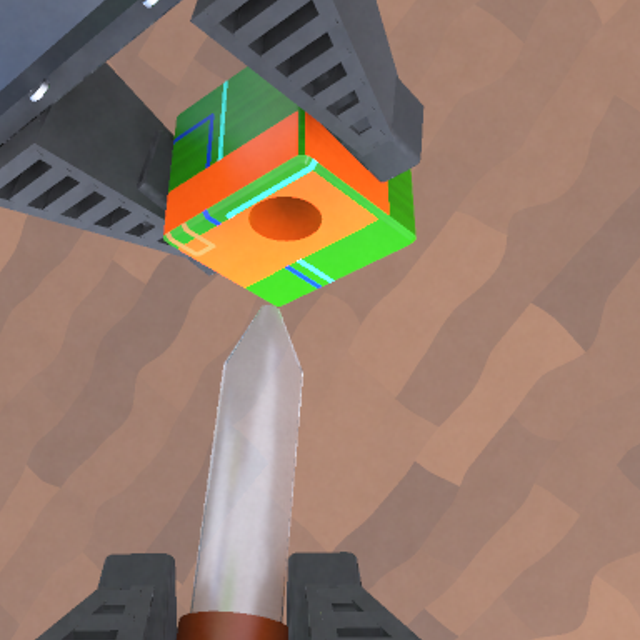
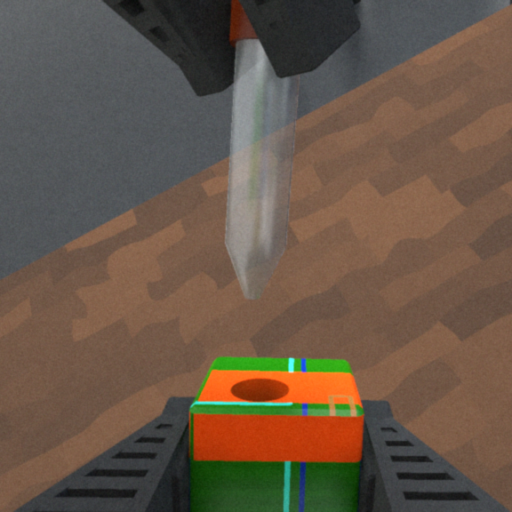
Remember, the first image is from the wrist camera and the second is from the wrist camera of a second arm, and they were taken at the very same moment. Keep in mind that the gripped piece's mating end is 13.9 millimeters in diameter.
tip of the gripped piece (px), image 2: [252, 297]
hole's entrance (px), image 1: [285, 219]

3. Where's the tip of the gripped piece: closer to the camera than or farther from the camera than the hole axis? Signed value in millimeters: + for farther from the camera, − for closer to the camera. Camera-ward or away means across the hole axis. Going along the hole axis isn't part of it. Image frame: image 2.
-5.4

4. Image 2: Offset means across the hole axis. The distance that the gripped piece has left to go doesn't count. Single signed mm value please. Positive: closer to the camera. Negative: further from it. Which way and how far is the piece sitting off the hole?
5.4
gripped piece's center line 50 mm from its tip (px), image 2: [267, 74]
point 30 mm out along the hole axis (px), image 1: [282, 350]

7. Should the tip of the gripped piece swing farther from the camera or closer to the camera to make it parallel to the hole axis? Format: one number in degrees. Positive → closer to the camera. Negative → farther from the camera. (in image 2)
2.9

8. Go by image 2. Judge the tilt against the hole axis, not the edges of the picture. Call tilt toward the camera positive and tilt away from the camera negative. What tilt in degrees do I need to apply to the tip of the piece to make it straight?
+2.9°
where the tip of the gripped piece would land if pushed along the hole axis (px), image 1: [273, 202]
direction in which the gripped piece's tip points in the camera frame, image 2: [-0.09, 0.98, 0.17]
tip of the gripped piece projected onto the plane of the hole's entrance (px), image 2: [250, 398]
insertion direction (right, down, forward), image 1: [0.02, -0.84, 0.55]
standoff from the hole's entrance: 24.8 mm
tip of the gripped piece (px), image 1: [270, 310]

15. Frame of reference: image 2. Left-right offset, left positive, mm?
2.4 mm

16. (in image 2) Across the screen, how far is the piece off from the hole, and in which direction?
2.4 mm to the left
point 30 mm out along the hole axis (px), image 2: [263, 271]
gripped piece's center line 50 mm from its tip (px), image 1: [239, 589]

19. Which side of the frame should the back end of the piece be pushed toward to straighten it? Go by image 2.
Left

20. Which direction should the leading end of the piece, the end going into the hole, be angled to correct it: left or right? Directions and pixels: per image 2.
right
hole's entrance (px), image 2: [260, 389]
